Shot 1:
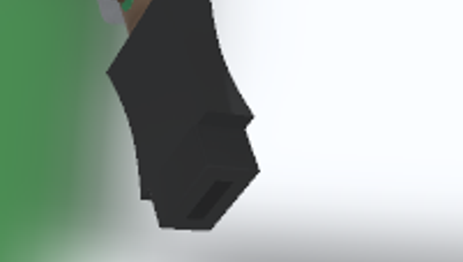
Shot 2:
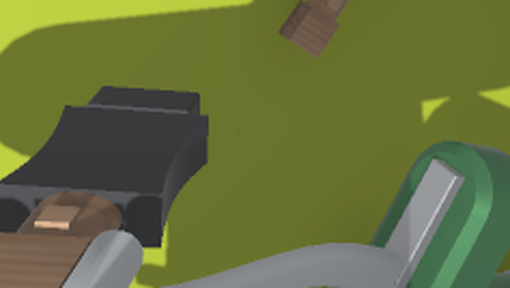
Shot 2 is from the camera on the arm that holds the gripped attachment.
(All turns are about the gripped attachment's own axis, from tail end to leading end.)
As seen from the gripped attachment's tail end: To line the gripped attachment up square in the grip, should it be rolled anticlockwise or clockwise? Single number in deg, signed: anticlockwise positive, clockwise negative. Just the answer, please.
+6
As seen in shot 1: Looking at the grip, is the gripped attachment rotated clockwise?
no
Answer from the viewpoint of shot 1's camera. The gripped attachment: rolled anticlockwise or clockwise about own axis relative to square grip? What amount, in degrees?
anticlockwise, 6 degrees
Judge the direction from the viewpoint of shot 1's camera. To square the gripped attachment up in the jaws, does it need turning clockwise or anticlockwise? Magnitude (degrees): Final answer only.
clockwise, 6 degrees
